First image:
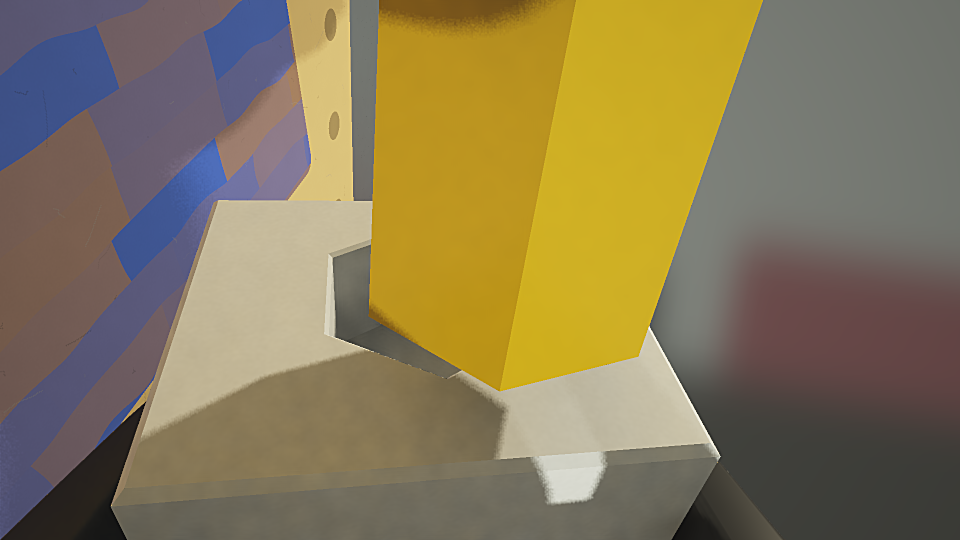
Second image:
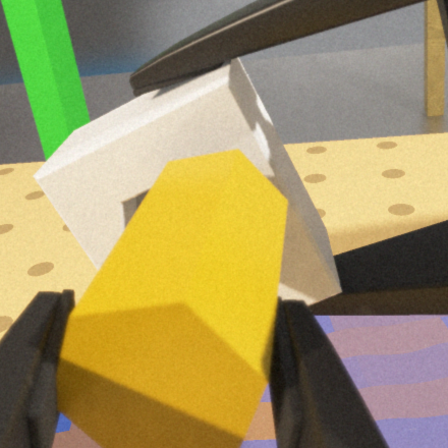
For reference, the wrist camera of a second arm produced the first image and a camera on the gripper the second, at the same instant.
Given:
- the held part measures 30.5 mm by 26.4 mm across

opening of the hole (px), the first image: (433, 288)
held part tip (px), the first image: (506, 292)
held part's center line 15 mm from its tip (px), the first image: (530, 162)
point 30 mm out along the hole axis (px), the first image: (450, 69)
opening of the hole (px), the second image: (179, 236)
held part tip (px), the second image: (217, 212)
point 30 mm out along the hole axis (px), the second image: (162, 306)
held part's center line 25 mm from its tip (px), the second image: (196, 272)
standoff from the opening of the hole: 11.2 mm
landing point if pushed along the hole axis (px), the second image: (220, 191)
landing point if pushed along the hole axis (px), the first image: (493, 364)
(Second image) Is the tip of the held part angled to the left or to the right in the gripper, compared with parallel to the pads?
right
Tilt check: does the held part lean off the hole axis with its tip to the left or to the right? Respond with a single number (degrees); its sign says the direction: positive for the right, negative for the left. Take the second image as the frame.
5
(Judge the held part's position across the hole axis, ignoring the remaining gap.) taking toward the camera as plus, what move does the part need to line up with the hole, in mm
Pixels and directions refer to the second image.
-13.4 mm
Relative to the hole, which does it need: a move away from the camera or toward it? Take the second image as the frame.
away
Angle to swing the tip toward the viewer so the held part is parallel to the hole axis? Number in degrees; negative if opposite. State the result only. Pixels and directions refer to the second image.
-2
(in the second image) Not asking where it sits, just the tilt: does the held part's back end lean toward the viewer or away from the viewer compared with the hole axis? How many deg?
away, 2°
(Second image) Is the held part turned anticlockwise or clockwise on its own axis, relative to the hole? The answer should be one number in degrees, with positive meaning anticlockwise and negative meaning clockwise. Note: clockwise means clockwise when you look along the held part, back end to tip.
-14
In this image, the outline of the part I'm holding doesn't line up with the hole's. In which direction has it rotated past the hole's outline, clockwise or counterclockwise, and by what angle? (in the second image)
Clockwise, 14°.
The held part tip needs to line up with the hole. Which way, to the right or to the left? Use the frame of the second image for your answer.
left
